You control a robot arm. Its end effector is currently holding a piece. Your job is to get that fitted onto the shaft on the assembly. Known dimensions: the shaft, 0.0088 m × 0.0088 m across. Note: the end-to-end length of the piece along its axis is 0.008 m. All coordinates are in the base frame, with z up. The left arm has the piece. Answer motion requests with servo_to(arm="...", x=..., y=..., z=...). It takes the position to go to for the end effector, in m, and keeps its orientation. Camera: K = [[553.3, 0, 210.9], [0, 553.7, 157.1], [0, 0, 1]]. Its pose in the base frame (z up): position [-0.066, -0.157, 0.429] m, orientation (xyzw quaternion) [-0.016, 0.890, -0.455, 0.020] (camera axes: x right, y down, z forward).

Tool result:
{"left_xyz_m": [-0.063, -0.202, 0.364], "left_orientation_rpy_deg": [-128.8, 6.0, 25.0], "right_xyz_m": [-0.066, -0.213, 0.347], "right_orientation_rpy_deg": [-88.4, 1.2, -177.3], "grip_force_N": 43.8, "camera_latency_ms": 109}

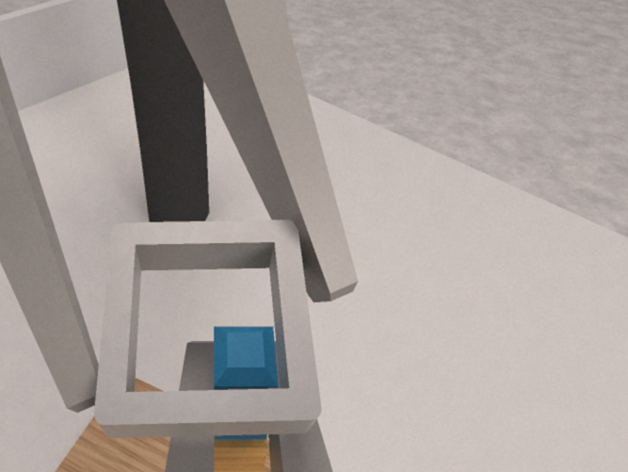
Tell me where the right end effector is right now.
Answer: [-0.066, -0.213, 0.347]
